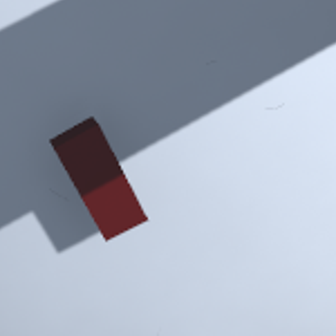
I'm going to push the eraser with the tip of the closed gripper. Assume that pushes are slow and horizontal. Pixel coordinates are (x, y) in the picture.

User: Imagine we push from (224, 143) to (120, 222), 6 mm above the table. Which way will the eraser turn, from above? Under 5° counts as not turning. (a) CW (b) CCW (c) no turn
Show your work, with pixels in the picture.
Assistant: In the picture, it goes mostly left.
The center of mass is at (99, 180).
The push's line passes below the center of mass.
Pushing left, below the center of mass, turns it clockwise.
Answer: a
